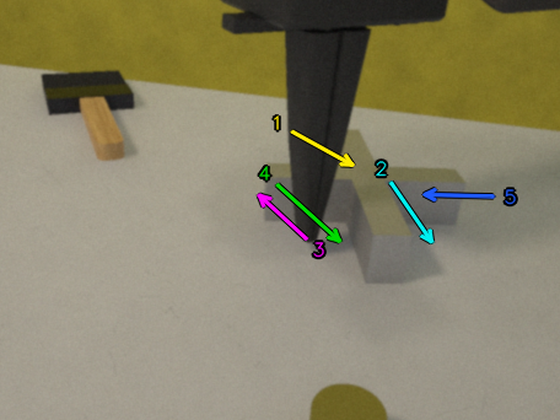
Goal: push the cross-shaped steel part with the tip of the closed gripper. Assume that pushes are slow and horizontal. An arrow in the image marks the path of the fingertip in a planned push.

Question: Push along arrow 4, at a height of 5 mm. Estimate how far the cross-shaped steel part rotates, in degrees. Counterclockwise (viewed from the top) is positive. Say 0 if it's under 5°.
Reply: 45
